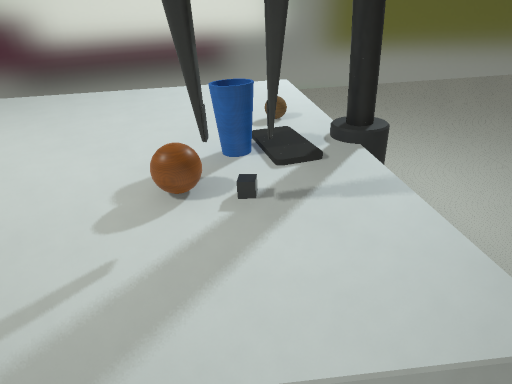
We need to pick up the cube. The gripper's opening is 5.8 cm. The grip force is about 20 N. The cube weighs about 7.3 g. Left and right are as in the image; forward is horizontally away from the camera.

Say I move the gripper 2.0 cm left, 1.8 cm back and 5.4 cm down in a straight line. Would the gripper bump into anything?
No
